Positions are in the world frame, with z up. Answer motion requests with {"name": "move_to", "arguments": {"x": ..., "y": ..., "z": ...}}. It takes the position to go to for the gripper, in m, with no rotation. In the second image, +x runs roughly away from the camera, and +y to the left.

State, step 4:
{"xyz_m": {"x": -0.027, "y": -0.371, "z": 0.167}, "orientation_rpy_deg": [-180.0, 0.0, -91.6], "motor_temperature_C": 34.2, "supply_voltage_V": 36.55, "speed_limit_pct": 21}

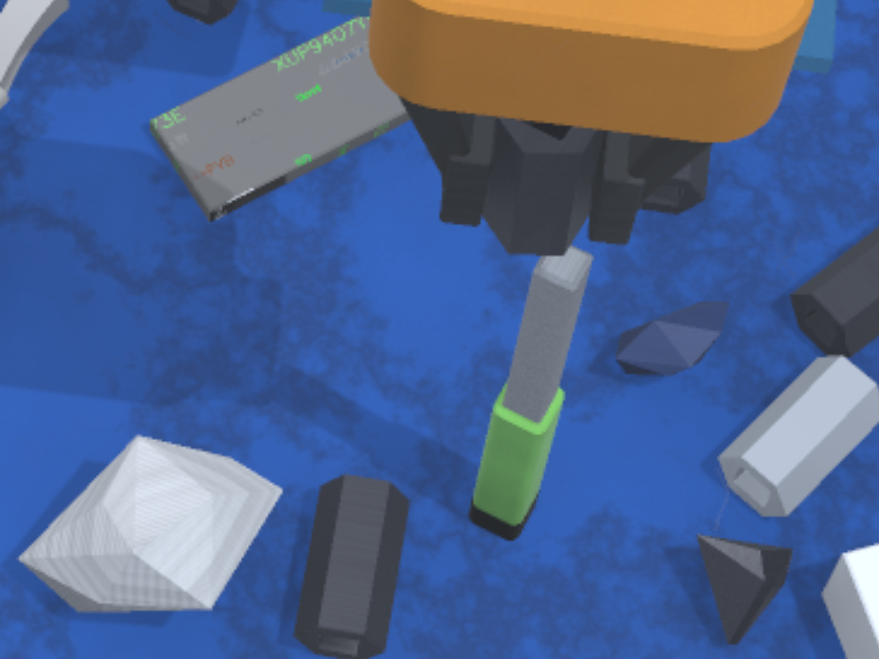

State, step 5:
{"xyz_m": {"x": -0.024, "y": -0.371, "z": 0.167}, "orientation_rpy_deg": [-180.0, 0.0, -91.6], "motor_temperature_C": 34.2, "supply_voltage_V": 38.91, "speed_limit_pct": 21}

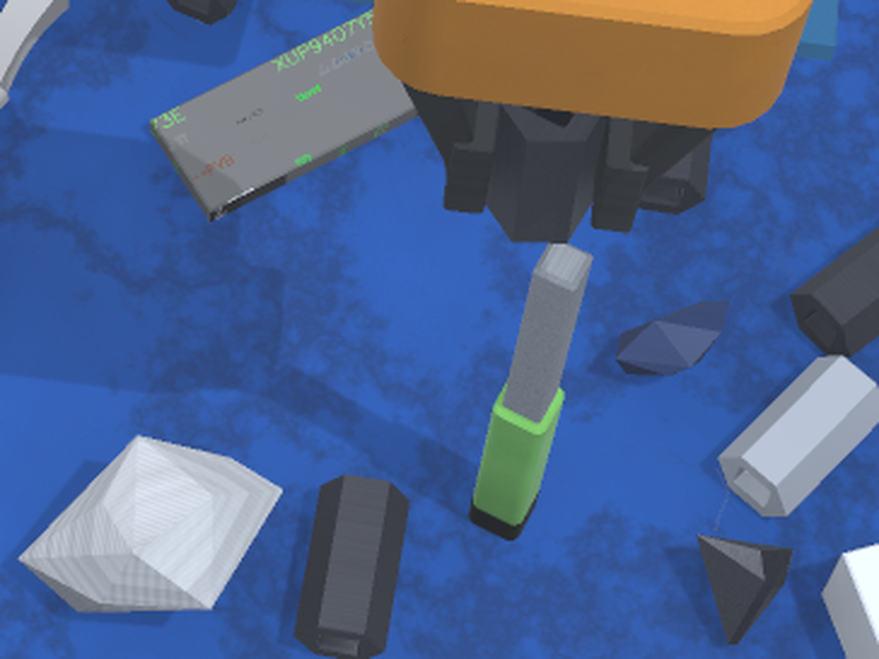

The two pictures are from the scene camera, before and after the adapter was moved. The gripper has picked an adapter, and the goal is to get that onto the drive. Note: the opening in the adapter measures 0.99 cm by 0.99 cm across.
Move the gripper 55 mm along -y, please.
{"name": "move_to", "arguments": {"x": -0.024, "y": -0.426, "z": 0.167}}
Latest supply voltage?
38.91 V
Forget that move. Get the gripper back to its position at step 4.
{"name": "move_to", "arguments": {"x": -0.027, "y": -0.371, "z": 0.167}}
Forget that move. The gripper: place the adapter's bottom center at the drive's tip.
{"name": "move_to", "arguments": {"x": -0.027, "y": -0.378, "z": 0.148}}
